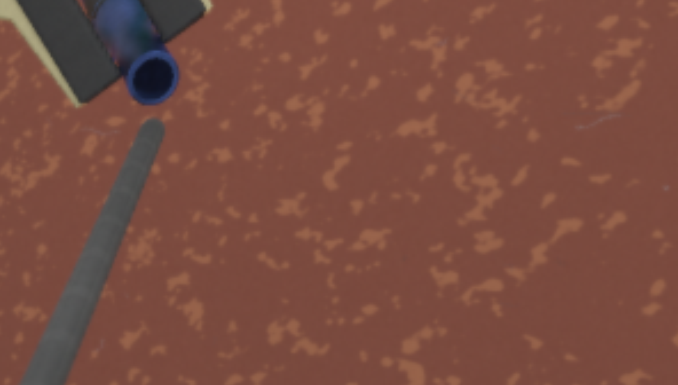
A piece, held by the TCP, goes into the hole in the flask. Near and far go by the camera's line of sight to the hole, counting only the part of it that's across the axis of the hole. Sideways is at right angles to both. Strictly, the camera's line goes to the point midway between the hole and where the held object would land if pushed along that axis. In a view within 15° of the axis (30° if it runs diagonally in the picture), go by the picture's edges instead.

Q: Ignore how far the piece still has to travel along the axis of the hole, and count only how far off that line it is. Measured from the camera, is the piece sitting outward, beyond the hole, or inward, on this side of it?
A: Outward

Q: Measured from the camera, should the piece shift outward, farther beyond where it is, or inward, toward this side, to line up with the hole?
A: Inward

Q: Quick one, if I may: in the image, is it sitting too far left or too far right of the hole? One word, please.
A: left

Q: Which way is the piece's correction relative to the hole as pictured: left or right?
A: Right

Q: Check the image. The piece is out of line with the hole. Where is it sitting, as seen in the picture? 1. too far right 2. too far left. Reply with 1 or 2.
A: 2

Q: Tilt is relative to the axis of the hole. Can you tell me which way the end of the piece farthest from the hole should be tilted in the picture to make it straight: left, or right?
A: Right
